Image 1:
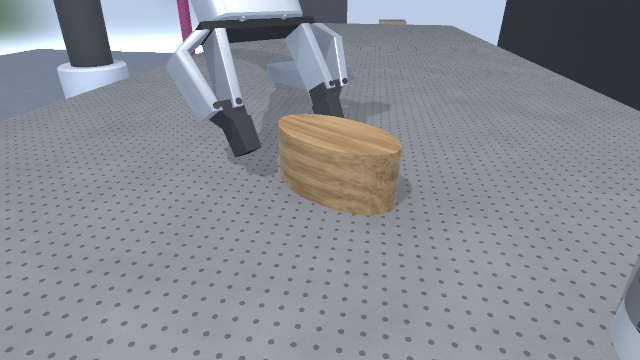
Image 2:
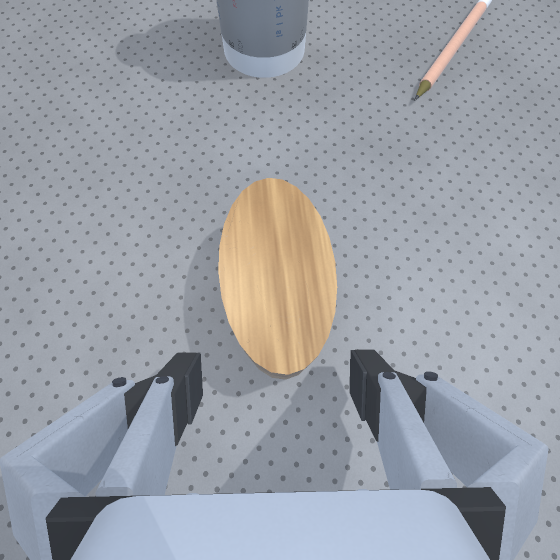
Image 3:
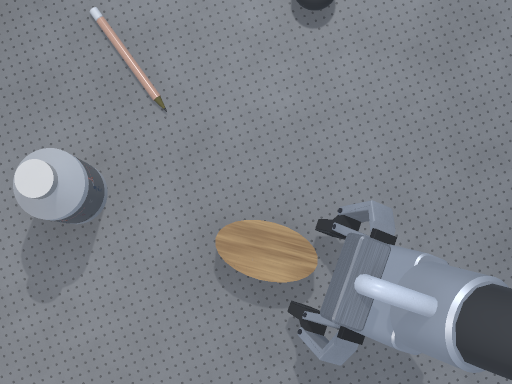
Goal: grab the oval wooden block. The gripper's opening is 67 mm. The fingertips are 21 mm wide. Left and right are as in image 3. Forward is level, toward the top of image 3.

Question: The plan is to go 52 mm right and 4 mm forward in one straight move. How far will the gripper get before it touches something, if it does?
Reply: All the way
